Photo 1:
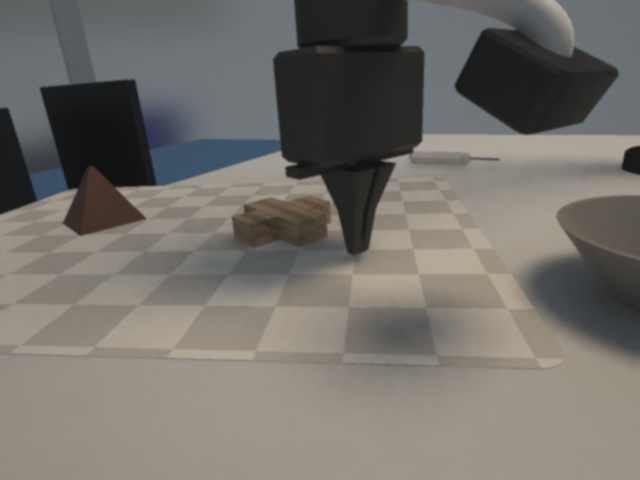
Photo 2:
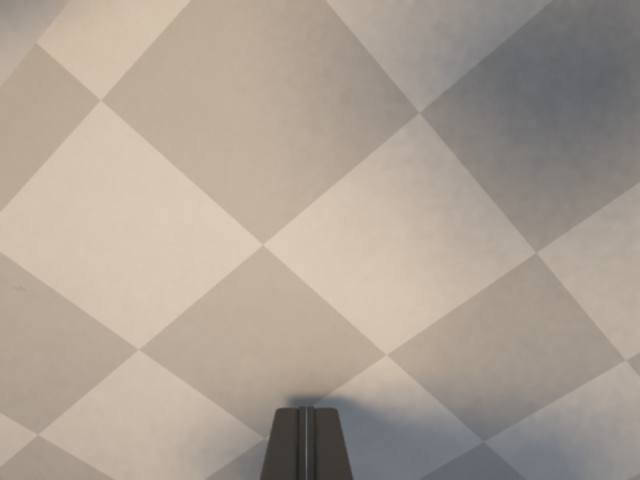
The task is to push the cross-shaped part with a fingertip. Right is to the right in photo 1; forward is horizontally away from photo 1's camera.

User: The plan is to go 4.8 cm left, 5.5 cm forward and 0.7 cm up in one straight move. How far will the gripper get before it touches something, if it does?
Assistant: About 4.2 cm
